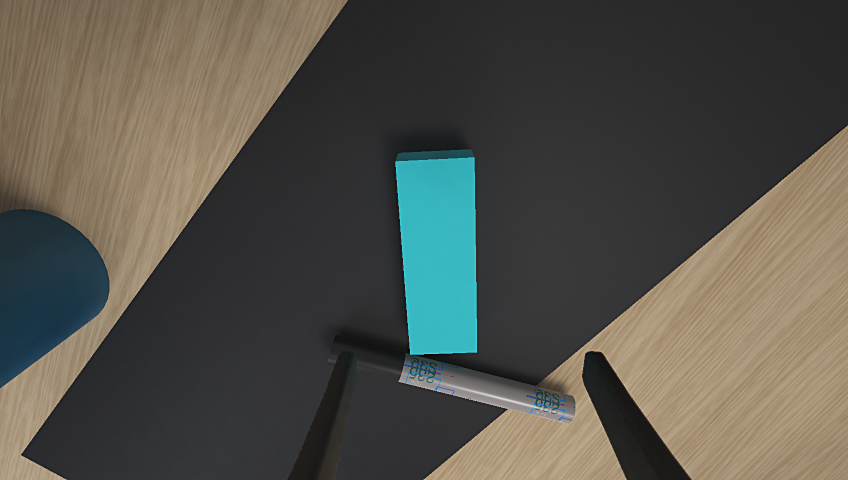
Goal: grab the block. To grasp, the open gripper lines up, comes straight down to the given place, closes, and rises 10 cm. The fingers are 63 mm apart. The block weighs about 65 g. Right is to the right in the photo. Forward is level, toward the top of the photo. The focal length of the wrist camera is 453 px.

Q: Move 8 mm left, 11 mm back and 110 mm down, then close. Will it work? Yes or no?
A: Yes
